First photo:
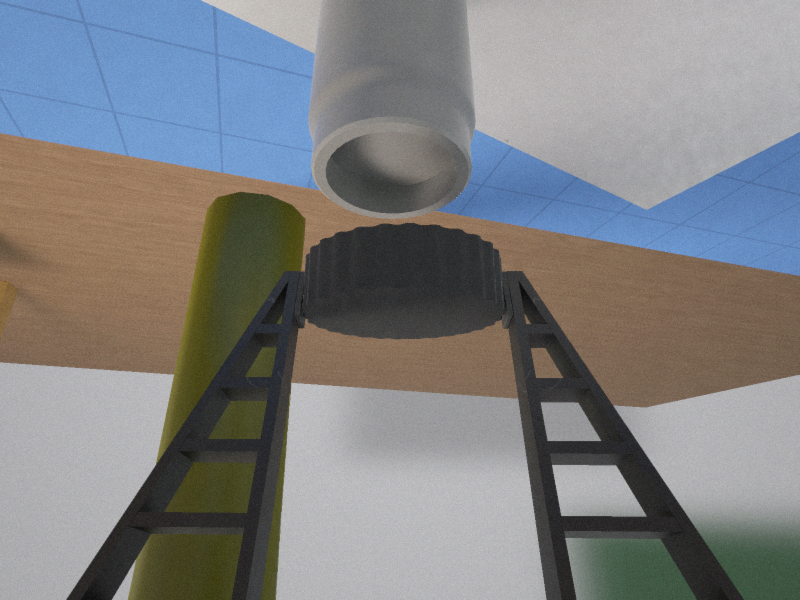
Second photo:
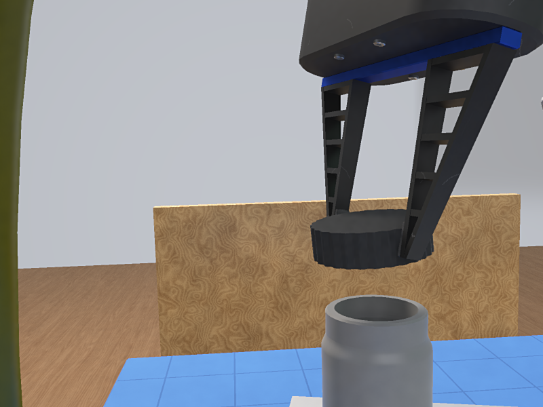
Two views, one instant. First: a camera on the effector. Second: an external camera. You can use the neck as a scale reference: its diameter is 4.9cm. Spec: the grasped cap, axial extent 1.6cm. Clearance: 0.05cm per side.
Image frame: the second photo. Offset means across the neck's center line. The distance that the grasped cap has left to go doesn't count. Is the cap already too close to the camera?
Yes
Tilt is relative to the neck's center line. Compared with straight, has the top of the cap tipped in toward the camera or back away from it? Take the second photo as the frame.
It has tipped 3 degrees in toward the camera.
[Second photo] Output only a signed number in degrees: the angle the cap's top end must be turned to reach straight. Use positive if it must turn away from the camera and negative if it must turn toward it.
3
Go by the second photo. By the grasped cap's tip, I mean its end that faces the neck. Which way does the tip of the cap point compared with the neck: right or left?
Right
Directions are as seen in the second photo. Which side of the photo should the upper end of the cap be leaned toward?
The right.
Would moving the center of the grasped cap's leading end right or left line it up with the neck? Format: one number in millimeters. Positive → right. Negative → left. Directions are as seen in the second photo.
1.3
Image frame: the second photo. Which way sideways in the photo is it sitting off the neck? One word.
left
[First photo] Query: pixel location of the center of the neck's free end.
(391, 177)
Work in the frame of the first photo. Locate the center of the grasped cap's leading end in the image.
(402, 265)
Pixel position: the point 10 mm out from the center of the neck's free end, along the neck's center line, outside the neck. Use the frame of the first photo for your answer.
(391, 205)
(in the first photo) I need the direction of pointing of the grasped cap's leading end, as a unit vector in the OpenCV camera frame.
[0.00, -0.95, 0.31]
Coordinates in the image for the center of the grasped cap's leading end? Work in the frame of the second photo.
(372, 252)
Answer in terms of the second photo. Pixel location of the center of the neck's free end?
(375, 307)
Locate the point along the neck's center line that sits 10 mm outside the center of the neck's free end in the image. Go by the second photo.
(375, 287)
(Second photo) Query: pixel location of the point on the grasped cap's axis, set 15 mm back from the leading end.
(369, 221)
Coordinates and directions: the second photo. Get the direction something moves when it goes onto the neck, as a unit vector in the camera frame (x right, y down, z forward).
[0.03, 0.99, 0.11]
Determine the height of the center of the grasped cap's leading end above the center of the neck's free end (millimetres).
28.2 mm
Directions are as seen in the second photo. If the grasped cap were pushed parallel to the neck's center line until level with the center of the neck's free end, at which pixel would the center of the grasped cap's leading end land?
(372, 311)
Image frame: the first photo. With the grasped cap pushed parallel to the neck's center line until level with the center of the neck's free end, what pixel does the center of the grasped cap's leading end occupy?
(402, 185)
